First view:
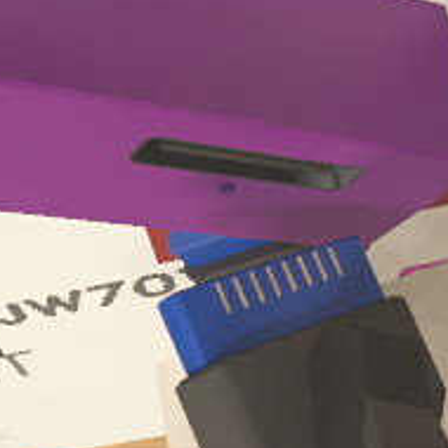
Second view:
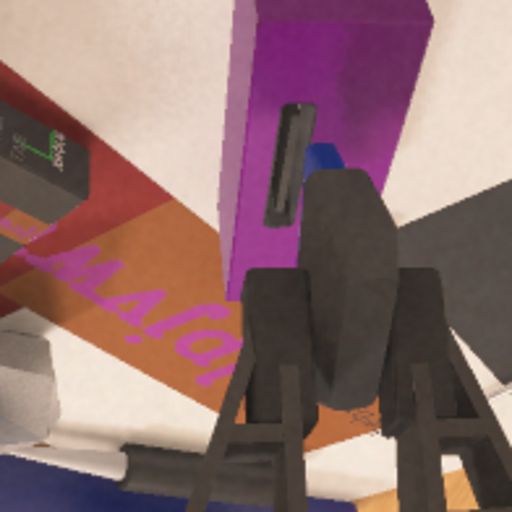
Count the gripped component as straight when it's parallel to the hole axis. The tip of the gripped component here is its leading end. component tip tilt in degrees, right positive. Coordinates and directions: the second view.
-8
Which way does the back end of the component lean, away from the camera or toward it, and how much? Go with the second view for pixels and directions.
Toward the camera, 18 degrees.
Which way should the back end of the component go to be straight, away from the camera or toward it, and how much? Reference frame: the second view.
Away from the camera, 18 degrees.
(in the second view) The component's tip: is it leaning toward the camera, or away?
away
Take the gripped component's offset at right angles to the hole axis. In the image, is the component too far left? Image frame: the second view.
No
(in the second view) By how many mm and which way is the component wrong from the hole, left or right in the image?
2.3 mm right
